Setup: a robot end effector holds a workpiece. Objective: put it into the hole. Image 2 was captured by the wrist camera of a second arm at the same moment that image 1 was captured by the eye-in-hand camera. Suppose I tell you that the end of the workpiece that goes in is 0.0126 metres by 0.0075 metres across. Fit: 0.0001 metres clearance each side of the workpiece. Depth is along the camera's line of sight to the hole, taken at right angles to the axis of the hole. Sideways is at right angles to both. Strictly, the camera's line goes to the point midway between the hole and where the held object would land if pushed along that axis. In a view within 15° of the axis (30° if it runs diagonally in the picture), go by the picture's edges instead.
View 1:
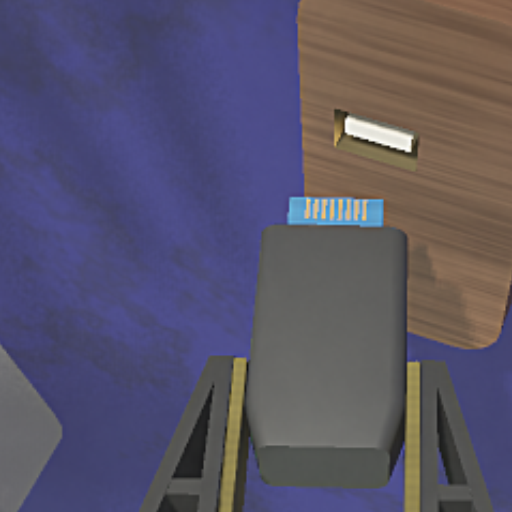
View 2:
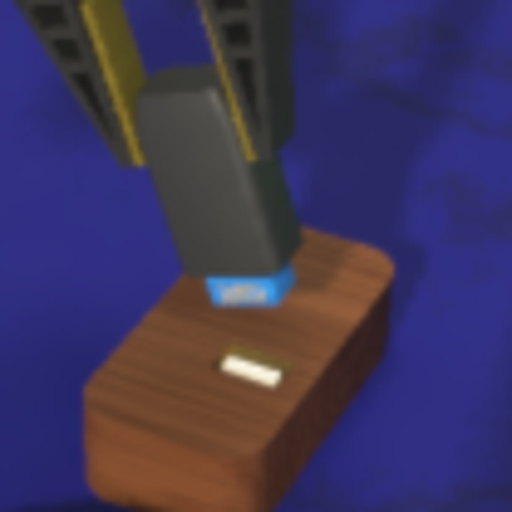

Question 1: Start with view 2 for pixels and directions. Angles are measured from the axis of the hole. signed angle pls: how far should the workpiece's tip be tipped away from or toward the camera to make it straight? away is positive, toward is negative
+7°

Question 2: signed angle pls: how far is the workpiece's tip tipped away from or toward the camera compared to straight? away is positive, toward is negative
-7°

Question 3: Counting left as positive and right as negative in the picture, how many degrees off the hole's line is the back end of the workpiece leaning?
18°
